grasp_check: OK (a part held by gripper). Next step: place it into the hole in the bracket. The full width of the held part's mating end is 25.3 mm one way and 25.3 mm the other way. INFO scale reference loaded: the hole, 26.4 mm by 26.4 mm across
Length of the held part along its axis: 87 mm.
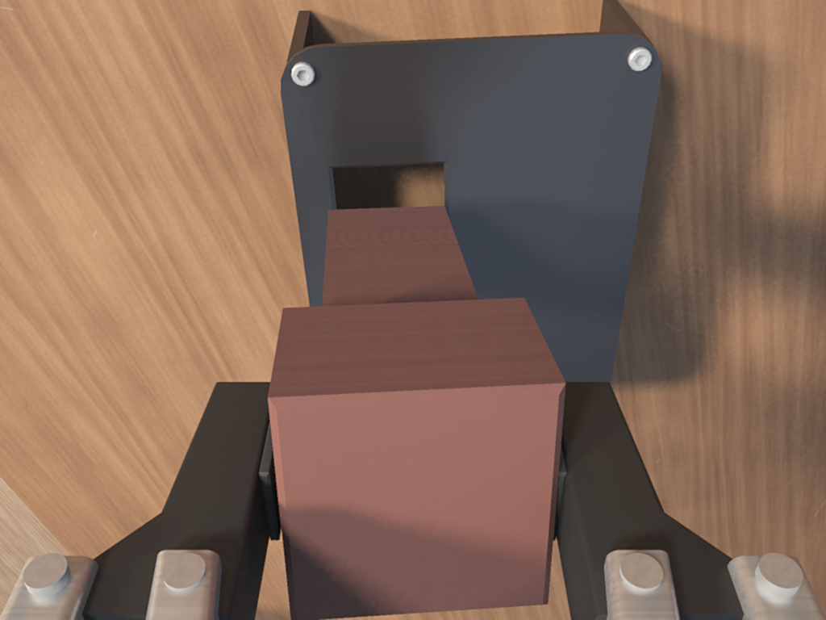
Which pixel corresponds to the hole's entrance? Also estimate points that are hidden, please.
(391, 216)

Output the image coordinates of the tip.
(387, 260)

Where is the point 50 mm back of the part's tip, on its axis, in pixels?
(401, 369)

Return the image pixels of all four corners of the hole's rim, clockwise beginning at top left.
(332, 170), (444, 165), (445, 258), (341, 263)

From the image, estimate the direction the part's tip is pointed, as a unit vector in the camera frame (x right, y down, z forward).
[-0.08, -0.42, 0.90]

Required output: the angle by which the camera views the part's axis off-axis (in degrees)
22°

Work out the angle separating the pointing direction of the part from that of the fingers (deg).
12°

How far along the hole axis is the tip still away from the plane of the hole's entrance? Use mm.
19.6 mm

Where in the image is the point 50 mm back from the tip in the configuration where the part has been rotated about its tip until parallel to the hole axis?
(392, 419)

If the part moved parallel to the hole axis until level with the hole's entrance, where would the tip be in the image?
(386, 216)

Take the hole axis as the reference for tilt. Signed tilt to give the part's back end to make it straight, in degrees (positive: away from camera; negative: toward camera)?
+12°

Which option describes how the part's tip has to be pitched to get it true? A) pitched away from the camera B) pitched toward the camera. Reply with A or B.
B

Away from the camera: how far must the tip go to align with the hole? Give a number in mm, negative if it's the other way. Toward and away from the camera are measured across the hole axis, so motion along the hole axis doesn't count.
0.1

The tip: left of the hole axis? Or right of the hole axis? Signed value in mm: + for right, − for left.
-1.1

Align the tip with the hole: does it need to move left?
no

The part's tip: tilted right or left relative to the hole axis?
left

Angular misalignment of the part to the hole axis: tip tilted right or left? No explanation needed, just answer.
left
